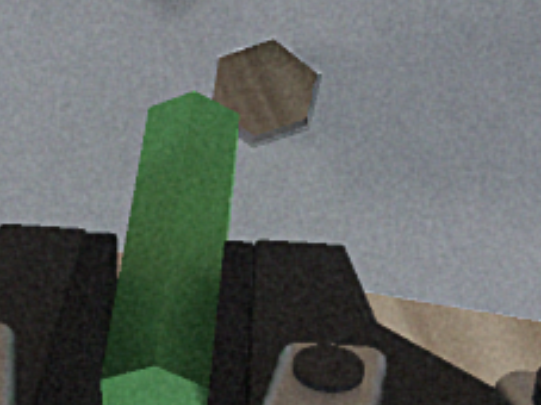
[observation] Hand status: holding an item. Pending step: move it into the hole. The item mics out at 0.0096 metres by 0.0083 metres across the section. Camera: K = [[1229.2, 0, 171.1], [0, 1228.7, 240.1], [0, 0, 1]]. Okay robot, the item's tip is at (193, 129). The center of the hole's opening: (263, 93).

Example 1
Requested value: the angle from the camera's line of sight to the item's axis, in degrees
43°
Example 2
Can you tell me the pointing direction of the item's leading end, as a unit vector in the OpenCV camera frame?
[0.11, -0.74, 0.66]
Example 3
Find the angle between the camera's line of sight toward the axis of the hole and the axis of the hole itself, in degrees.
22°
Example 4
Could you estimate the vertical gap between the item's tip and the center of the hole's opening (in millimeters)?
8 mm
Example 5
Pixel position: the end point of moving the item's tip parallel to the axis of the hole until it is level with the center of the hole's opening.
(199, 96)
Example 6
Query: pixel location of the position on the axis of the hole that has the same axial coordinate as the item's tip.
(261, 126)
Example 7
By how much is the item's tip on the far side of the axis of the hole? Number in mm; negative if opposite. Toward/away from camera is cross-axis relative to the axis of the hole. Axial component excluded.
1
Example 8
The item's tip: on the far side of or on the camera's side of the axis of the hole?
far side
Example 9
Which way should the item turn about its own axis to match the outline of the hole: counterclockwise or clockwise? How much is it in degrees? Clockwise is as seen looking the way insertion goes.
clockwise, 7°
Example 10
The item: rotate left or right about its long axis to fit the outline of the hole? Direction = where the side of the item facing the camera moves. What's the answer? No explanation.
right
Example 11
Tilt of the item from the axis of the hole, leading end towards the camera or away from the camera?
towards
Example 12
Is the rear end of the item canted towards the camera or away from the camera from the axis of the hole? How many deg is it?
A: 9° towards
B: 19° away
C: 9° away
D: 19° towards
B
